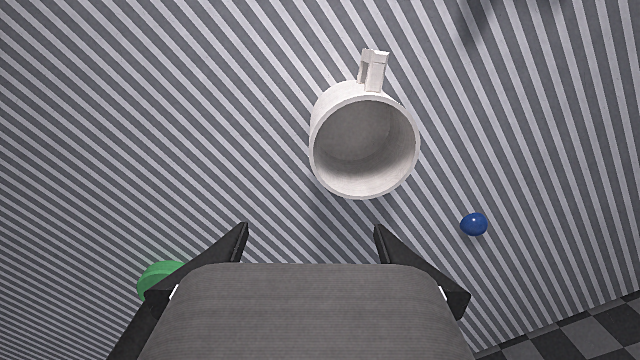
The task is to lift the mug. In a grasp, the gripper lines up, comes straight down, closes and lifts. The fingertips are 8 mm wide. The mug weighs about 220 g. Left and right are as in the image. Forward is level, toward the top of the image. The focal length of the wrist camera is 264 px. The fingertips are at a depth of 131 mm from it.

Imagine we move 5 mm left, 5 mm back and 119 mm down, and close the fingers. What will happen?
It's held firmly, and lifts cleanly.
